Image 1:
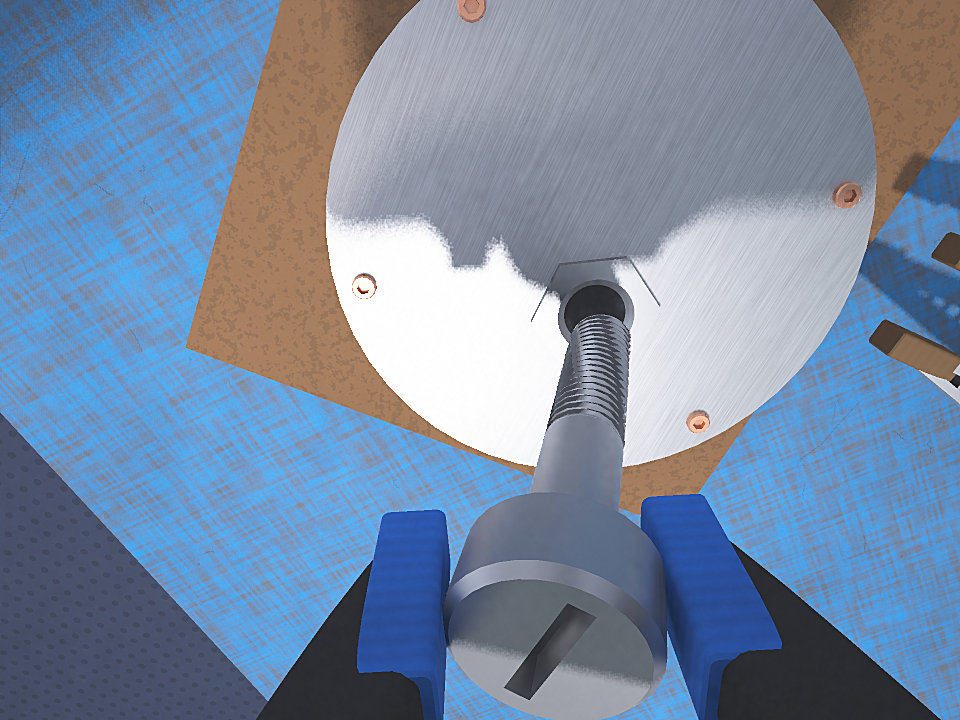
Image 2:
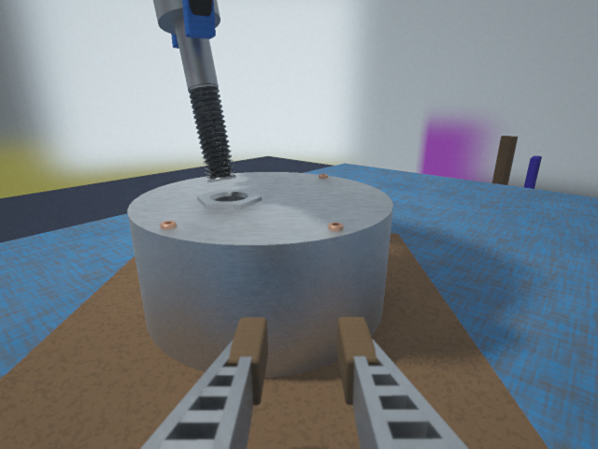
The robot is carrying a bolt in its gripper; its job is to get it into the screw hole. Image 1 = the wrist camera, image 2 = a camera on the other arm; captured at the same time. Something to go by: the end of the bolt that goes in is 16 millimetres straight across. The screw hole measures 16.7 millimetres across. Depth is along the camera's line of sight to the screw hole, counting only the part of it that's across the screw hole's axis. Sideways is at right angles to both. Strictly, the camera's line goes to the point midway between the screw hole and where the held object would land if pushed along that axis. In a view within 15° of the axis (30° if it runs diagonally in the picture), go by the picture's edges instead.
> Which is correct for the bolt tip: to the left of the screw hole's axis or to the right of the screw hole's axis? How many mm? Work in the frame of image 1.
1.7 mm left

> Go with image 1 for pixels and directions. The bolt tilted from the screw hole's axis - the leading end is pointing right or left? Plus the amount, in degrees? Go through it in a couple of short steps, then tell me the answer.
Leading end at (601, 341)
50 mm back along its center line: (581, 457)
If it were straight, that would be at (651, 443)
The difference has a component of 69.7 px left
At about 5.37 px/mm, that's 69.7 / 5.37 = 13.0 mm
Its back end leans asin(13.0 / 50) = 15° that way, so its leading end points right
So: 15 degrees right

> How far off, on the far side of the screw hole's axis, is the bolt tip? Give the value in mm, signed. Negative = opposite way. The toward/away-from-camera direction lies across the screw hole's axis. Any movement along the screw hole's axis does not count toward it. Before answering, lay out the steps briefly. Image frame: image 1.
Image 1: leading end at (601, 341), screw hole at (596, 316)
Image 2: leading end at (221, 180), screw hole at (229, 196)
Let g be the gap along the axis, d the offset away from image 1's camera, and s the offset to the right in image 1
s ≈ -1.7 mm
In image 1 it looks 6.1 mm out along the axis: 0.39 g + 0.92 d + 0.01 s = 6.1
In image 2 it looks 8.7 mm out along the axis: 0.97 g - 0.17 d - 0.2 s = 8.7
Solving: g = 9.1 mm, d = 2.8 mm
So: 2.8
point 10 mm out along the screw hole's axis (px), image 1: (603, 330)
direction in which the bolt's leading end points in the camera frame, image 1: [0.24, -0.47, 0.85]
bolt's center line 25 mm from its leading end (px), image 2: (212, 132)
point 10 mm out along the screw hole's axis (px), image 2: (228, 178)
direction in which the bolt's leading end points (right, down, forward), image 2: [0.17, 0.98, 0.14]
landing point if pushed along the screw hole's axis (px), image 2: (223, 197)
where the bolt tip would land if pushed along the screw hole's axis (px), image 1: (594, 328)

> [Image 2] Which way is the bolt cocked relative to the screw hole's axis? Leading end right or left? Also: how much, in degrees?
7 degrees right

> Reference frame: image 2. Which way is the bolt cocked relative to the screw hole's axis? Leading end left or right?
right

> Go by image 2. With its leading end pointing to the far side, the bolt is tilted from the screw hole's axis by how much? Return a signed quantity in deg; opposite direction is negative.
-13

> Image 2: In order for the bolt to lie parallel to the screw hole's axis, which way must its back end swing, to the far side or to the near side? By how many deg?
13 degrees to the near side
